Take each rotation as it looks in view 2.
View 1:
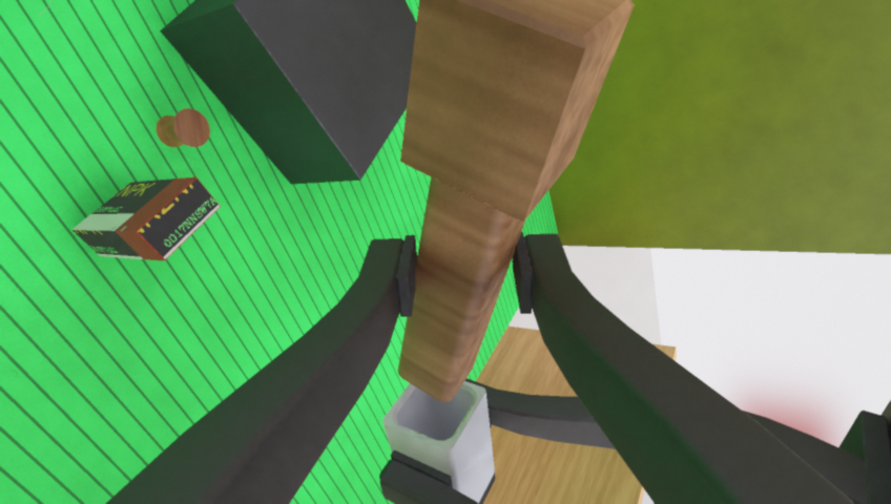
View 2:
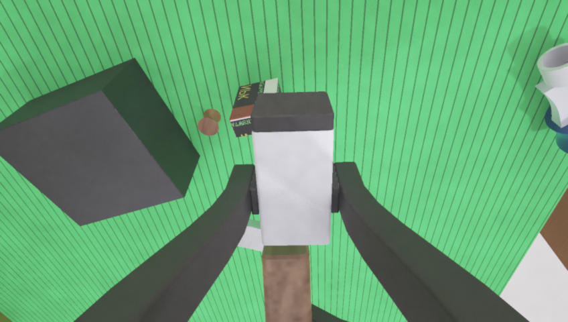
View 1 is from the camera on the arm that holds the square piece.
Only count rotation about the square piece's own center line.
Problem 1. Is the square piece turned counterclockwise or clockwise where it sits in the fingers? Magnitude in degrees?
29 deg counterclockwise
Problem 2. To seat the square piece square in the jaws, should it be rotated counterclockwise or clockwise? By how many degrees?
29 deg clockwise
